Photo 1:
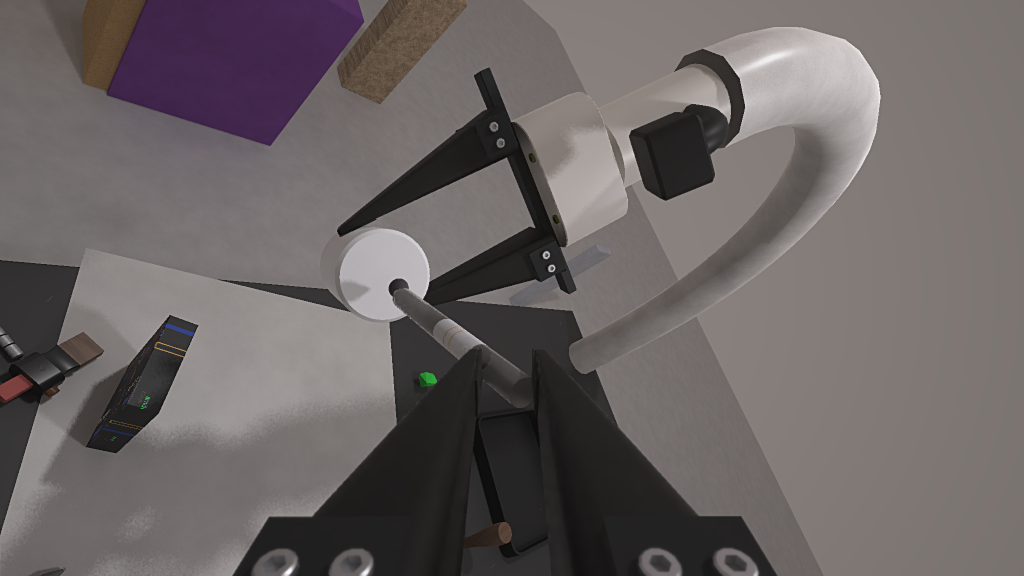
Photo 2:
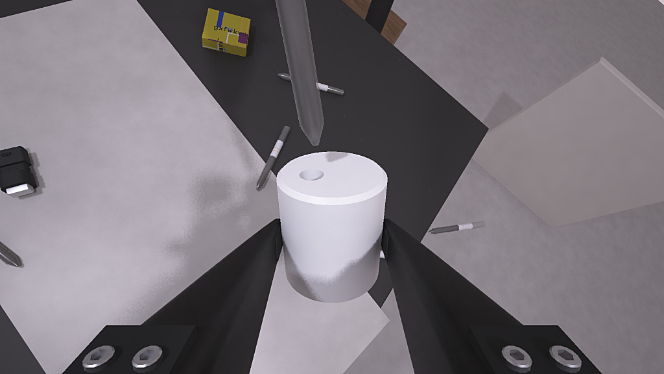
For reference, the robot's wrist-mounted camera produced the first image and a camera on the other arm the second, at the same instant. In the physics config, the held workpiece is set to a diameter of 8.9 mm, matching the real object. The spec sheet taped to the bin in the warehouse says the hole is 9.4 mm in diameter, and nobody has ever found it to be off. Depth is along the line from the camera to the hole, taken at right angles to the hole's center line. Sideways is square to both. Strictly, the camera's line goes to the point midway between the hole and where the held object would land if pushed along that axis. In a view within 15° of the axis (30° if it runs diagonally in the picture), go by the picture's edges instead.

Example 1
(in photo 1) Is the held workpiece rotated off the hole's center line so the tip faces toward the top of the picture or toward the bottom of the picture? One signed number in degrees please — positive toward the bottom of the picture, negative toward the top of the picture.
-4
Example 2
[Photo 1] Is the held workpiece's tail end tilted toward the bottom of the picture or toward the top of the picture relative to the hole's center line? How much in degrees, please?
Down, 4 deg
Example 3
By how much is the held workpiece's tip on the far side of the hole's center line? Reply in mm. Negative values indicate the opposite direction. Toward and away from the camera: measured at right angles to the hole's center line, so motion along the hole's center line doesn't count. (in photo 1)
-3
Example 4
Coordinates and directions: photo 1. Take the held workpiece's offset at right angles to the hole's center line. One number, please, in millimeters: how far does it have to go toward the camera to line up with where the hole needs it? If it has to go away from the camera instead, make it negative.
-3 mm
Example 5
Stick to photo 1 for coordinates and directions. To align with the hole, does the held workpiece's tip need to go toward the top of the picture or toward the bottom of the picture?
Up
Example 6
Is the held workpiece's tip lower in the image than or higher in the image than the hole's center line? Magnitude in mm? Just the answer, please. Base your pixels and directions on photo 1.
Lower, 2 mm
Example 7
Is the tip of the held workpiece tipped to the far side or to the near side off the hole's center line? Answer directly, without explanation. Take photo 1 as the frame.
Near side
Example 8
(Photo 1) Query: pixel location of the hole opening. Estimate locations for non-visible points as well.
(398, 288)
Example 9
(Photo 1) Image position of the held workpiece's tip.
(396, 293)
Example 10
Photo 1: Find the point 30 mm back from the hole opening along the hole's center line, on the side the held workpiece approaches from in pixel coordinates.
(419, 299)
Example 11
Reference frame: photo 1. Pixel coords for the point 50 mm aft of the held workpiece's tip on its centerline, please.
(444, 330)
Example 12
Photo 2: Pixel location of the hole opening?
(311, 174)
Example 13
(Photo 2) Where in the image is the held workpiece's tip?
(315, 144)
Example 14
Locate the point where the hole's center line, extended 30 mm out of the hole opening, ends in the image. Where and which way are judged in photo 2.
(308, 94)
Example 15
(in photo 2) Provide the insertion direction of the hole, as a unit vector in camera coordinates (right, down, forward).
[0.00, 0.87, 0.49]
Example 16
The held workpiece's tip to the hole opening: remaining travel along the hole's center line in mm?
11 mm
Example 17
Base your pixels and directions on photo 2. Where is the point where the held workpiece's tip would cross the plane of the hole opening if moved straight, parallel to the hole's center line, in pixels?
(316, 170)
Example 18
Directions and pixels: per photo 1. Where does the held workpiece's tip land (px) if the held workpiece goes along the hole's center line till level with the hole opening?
(390, 289)
